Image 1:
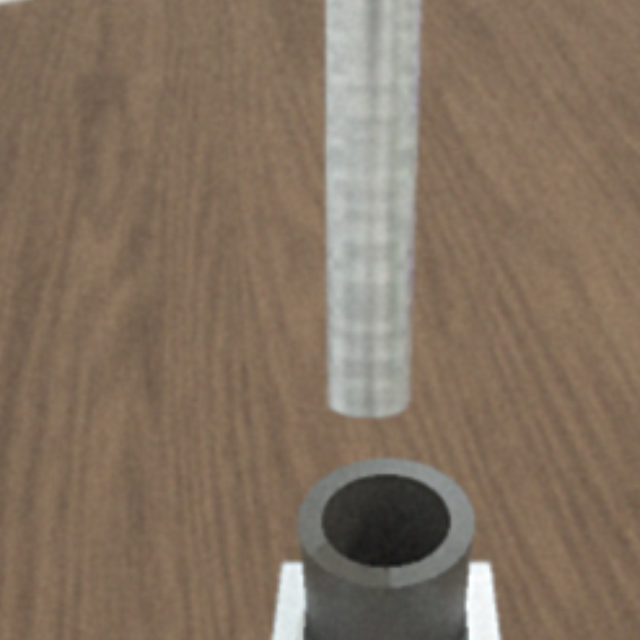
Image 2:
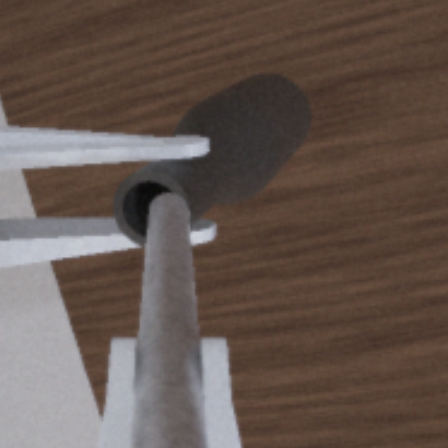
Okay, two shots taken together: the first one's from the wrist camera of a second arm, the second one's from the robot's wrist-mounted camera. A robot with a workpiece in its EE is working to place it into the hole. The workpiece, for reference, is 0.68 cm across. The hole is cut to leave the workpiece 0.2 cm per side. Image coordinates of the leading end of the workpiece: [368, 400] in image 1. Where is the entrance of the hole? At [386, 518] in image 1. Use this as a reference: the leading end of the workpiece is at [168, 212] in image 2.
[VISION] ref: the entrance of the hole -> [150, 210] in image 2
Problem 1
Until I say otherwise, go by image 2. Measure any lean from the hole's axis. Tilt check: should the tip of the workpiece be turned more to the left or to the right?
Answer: right
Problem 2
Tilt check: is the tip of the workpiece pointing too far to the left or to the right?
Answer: left
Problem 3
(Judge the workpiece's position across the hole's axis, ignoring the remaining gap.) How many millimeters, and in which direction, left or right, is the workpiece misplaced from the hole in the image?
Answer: 5.7 mm, right
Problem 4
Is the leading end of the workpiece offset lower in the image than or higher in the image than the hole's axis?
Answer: higher
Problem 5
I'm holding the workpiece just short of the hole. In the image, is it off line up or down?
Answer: up
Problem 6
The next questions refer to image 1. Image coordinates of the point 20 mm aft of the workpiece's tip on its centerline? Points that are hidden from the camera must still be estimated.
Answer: [371, 156]
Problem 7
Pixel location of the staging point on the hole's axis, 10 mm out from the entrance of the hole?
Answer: [386, 427]
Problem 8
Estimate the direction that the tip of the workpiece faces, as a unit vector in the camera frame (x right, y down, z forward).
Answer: [-0.02, 0.85, 0.52]
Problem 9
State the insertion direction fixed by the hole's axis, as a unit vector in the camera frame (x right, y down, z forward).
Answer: [0.00, 0.67, 0.74]
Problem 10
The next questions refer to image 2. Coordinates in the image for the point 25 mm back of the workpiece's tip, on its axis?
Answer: [168, 255]
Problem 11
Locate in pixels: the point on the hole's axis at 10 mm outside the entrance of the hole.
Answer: [133, 224]
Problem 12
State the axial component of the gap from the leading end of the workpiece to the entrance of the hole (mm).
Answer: 7.8
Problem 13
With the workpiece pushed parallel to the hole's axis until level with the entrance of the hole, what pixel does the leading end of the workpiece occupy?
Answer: [181, 201]
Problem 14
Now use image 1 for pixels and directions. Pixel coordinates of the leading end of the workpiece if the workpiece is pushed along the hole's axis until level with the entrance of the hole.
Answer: [369, 470]
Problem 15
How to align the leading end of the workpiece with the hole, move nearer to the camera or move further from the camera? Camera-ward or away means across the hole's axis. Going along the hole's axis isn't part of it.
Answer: nearer
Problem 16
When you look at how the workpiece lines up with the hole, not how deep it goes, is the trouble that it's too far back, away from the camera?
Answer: Yes
